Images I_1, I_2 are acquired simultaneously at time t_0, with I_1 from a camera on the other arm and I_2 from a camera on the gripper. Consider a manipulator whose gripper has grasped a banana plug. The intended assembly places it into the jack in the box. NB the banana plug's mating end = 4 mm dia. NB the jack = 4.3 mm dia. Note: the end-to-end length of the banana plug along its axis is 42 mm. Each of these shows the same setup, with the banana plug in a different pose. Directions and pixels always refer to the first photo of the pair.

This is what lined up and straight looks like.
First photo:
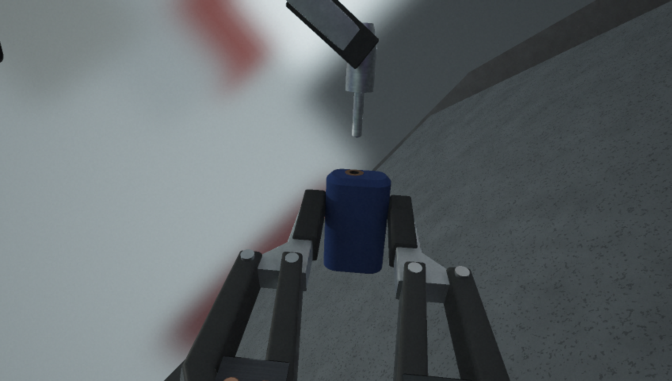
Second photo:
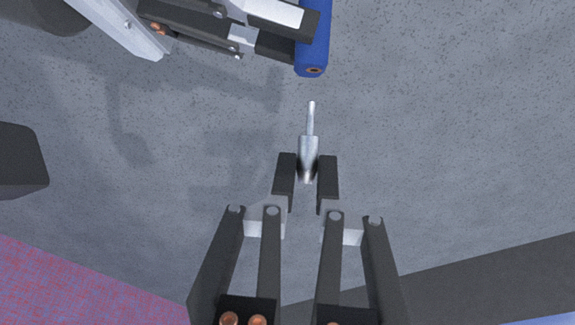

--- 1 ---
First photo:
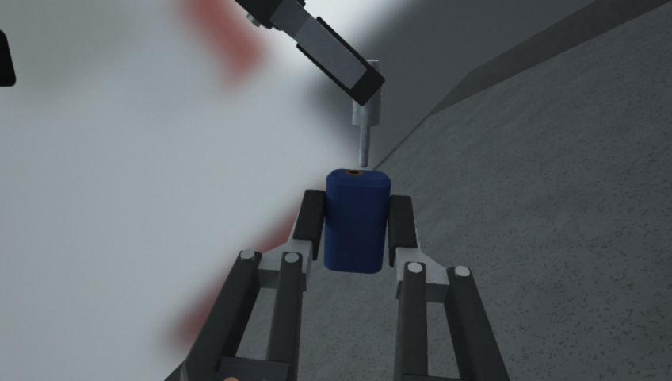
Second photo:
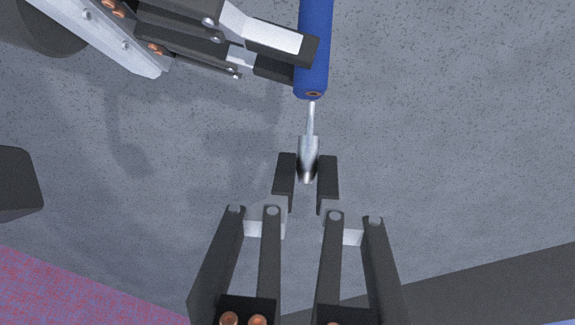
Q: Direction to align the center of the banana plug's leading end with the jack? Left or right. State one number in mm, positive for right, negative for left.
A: -3.7
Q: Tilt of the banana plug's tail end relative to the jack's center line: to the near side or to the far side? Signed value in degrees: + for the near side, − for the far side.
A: 0.1
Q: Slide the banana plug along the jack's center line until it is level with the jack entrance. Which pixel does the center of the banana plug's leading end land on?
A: x=362, y=173
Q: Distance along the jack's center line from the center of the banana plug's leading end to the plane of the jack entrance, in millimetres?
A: 2.8 mm
